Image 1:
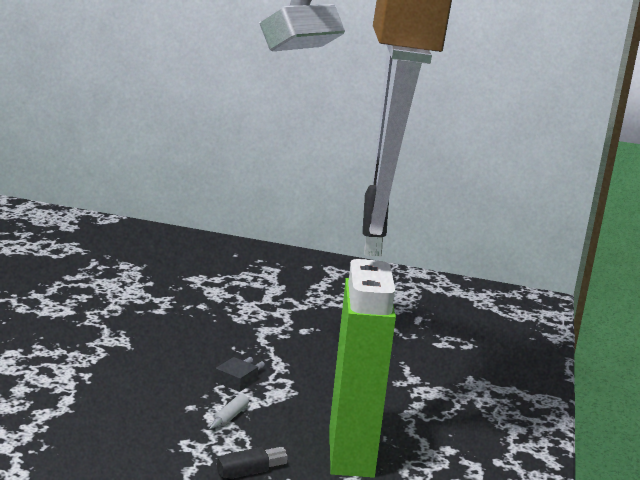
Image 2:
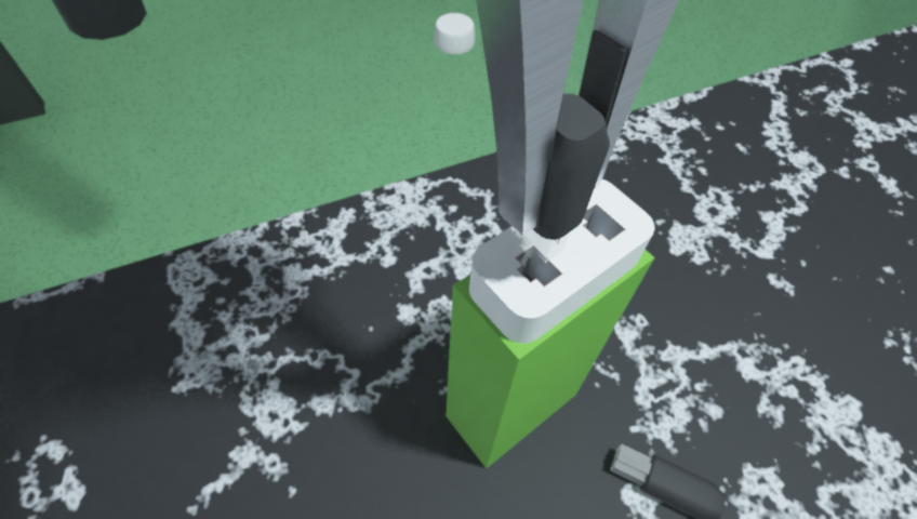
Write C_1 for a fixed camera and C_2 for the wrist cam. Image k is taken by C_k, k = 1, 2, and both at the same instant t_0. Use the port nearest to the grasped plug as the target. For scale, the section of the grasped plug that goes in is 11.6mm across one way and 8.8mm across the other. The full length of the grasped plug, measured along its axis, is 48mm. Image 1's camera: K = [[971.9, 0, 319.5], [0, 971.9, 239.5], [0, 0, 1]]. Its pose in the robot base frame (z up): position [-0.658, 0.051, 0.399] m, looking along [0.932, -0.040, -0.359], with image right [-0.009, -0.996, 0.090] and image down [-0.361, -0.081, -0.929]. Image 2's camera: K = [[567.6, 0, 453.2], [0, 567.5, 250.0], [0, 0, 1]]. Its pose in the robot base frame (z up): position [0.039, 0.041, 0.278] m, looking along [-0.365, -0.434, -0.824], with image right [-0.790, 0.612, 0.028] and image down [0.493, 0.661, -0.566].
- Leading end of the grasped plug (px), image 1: (372, 254)
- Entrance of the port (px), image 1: (369, 268)
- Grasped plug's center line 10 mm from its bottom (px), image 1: (373, 241)
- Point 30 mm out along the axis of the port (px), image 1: (373, 228)
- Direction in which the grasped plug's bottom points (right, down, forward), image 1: [-0.05, 0.95, 0.30]
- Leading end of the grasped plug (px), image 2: (539, 242)
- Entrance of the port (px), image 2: (538, 265)
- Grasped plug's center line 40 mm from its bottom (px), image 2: (565, 144)
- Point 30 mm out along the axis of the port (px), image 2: (557, 198)
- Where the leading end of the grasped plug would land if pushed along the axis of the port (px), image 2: (534, 262)
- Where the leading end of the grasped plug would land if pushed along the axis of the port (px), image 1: (371, 268)
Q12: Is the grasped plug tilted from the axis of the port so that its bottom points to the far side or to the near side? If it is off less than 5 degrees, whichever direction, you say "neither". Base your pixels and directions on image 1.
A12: neither
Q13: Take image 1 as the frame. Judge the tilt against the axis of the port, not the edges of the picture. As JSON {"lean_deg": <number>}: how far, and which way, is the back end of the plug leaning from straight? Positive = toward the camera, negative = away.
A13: {"lean_deg": -3}
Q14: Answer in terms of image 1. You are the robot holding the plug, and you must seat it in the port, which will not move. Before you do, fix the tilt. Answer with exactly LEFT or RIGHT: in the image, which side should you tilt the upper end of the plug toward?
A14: RIGHT
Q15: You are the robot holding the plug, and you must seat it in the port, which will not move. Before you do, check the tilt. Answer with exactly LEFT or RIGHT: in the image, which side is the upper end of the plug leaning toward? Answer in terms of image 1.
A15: LEFT
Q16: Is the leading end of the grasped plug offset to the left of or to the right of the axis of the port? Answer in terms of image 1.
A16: Right
